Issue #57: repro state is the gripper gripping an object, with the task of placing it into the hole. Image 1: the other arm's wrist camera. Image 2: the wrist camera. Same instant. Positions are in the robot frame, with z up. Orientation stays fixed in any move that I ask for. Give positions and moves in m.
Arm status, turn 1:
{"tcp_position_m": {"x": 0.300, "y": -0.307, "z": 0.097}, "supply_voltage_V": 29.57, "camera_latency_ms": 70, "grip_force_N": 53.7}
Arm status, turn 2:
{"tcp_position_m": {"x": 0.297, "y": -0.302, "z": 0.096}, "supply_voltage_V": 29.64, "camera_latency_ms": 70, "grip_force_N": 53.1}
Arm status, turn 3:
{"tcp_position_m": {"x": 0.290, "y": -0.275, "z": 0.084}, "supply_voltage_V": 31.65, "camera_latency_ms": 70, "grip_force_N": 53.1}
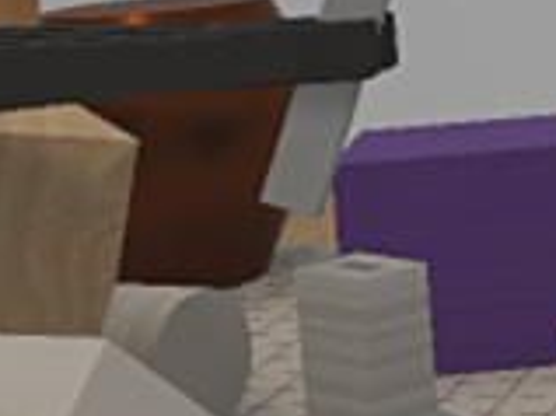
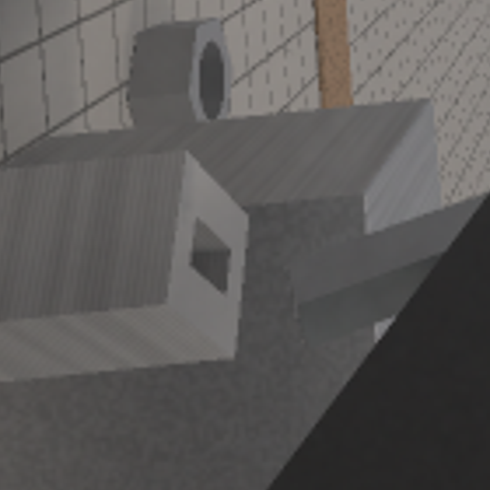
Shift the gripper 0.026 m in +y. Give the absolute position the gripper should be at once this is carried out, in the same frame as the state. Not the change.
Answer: {"x": 0.290, "y": -0.249, "z": 0.084}
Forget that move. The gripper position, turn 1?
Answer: {"x": 0.300, "y": -0.307, "z": 0.097}
